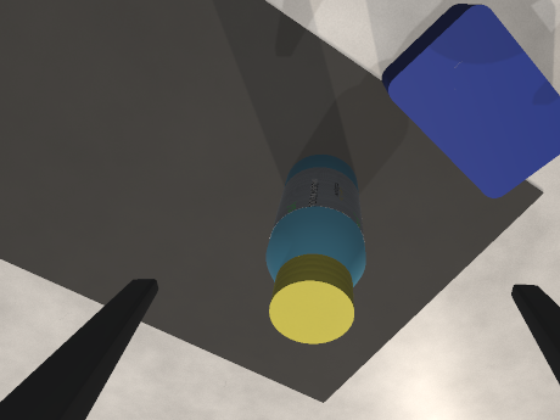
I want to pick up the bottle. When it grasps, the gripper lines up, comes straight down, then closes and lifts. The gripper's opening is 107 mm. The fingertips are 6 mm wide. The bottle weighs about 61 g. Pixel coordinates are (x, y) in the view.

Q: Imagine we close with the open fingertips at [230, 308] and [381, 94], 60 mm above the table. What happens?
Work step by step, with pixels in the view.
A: Way in: clear.
The fingers overlap it by 5 mm from their tips.
They only catch its edge, so the first finger pushes it aside.
Answer: A finger catches its edge, and pushes it aside.
